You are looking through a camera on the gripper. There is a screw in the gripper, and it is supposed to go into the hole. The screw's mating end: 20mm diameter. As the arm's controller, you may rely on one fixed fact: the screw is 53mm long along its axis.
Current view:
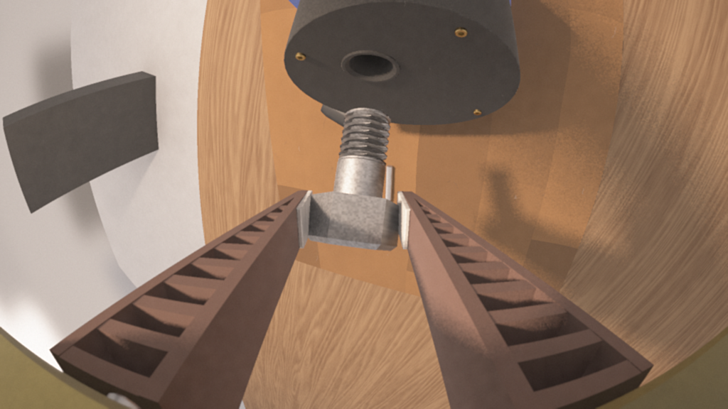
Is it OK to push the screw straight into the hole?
Not yet. Swing the screw's tail end 2 degrees away from the camera, pivoting on its tip. Shift the screw 1.7 mm left and 3.8 mm away from the camera. Then guide it straight in.

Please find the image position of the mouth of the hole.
(370, 68)

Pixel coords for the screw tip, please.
(368, 117)

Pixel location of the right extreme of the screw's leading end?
(389, 120)

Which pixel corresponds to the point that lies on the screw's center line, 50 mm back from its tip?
(352, 237)

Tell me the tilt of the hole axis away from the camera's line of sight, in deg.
59 degrees

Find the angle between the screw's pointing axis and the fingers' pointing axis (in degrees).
66 degrees

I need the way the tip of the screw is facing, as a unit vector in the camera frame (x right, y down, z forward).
[0.13, -0.98, 0.13]

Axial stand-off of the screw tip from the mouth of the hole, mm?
26.2 mm

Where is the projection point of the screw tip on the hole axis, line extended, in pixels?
(363, 120)

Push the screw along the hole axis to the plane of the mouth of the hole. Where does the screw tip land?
(374, 65)
